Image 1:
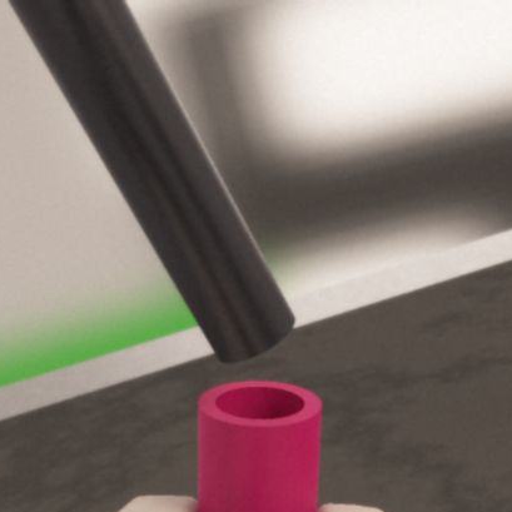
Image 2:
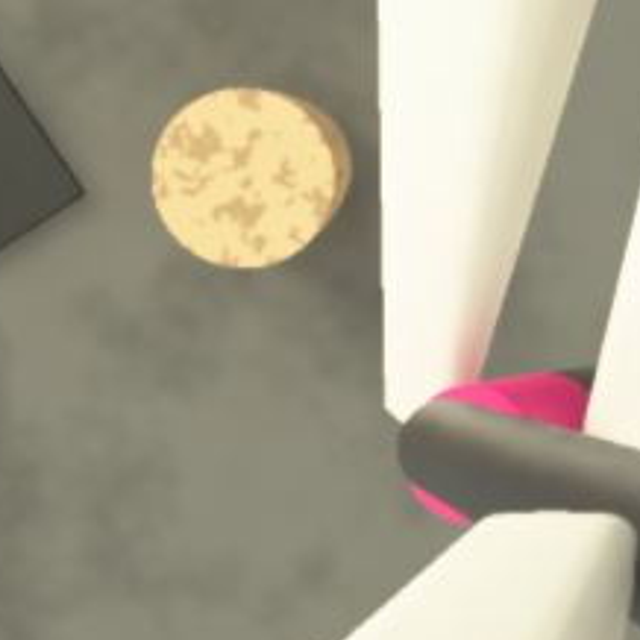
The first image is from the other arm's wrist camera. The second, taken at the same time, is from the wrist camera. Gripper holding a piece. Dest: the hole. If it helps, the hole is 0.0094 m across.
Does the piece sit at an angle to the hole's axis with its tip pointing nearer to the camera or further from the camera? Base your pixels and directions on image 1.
Further

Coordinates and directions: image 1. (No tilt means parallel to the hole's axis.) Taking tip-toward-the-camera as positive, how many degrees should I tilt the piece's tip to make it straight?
7 degrees

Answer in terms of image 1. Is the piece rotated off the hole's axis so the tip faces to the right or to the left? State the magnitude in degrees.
28° right

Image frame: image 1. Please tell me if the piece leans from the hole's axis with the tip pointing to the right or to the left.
Right

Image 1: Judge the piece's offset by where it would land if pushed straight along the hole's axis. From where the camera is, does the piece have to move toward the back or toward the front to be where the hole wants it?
back

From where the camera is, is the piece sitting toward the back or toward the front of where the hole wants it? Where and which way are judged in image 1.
front
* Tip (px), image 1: [256, 337]
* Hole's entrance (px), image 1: [260, 402]
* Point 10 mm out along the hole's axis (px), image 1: [262, 310]
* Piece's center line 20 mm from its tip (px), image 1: [157, 160]
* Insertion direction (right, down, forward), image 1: [-0.03, 0.95, 0.32]
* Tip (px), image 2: [446, 447]
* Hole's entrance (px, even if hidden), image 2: [468, 454]
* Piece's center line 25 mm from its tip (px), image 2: [489, 465]
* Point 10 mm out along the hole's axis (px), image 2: [428, 463]
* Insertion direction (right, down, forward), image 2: [0.21, 0.02, 0.98]
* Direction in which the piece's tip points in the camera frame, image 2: [-0.29, 0.04, 0.96]
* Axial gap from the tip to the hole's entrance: 7.6 mm
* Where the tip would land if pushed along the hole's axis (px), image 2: [476, 440]
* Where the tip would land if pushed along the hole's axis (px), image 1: [254, 407]

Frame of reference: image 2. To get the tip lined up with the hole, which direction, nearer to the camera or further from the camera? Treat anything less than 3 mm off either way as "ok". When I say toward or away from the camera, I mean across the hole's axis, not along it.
ok

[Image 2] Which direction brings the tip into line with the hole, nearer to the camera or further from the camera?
Further

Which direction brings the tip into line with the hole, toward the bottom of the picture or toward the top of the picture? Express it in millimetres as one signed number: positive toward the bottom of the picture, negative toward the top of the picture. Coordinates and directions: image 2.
1.1

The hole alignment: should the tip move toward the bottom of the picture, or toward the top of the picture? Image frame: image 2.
Down
